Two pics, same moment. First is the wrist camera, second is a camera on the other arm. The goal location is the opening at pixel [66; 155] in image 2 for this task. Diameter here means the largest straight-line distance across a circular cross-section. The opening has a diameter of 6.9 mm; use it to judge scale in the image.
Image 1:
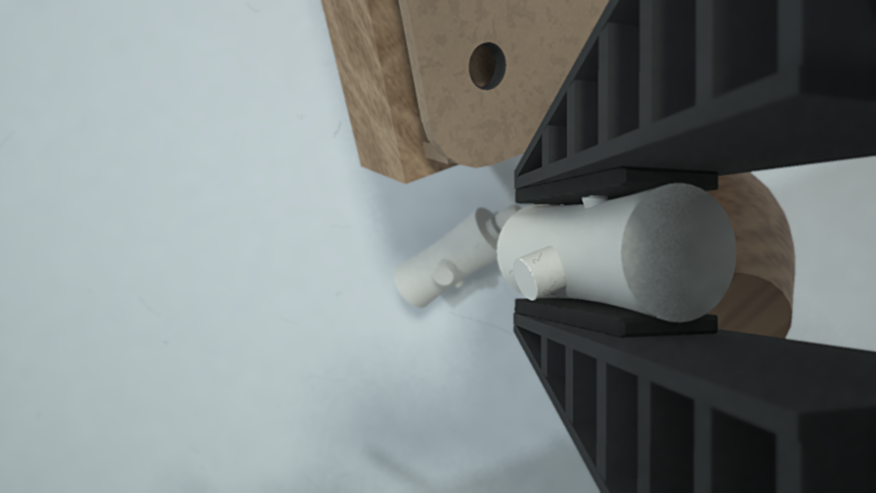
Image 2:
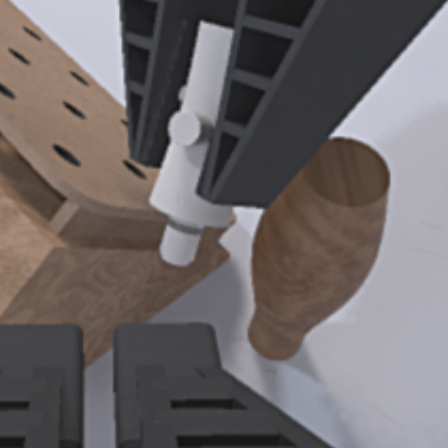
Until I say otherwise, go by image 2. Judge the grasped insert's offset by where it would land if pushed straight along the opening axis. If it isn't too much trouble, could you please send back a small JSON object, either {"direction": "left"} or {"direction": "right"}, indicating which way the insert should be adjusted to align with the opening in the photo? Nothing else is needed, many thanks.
{"direction": "left"}
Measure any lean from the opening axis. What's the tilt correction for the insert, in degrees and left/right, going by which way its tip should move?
22° left
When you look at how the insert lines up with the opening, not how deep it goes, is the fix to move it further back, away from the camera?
Yes
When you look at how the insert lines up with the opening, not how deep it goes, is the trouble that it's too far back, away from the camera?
No
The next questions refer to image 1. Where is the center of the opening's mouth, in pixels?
[487, 66]
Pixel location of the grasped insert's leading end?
[514, 251]
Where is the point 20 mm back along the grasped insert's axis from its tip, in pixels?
[569, 251]
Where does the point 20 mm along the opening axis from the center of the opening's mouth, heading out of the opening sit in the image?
[573, 71]
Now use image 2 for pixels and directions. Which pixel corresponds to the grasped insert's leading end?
[174, 260]
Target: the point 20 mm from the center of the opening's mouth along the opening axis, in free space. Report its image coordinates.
[123, 80]
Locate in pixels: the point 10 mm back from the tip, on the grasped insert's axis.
[189, 212]
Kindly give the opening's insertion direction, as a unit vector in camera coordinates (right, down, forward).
[-0.58, 0.77, 0.27]
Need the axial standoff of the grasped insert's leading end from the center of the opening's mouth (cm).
0.10 cm
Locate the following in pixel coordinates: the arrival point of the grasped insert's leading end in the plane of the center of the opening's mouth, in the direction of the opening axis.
[171, 264]
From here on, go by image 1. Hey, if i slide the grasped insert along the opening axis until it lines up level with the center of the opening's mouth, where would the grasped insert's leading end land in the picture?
[511, 249]
